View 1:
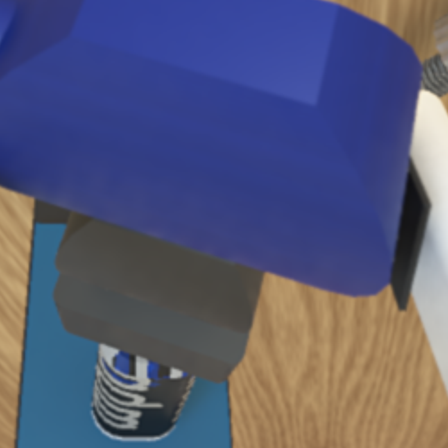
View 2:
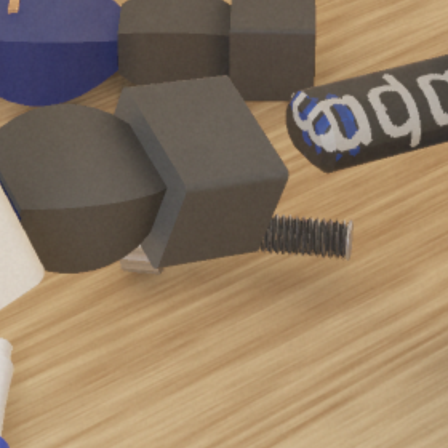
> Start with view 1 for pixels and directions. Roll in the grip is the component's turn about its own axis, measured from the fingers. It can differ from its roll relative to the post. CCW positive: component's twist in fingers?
-18°

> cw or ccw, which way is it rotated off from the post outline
cw

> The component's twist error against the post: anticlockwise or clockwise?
The twist error is clockwise.

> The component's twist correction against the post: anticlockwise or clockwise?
The twist correction is anticlockwise.

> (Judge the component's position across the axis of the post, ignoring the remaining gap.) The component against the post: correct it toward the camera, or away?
toward the camera

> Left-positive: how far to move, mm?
-1.0 mm

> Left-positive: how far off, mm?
1.0 mm

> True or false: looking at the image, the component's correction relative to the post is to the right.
True

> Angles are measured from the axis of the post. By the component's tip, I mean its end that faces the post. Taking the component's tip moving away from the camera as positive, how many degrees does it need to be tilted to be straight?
-10°

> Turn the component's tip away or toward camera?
toward

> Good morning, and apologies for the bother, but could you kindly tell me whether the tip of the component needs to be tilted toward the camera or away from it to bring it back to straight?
Toward
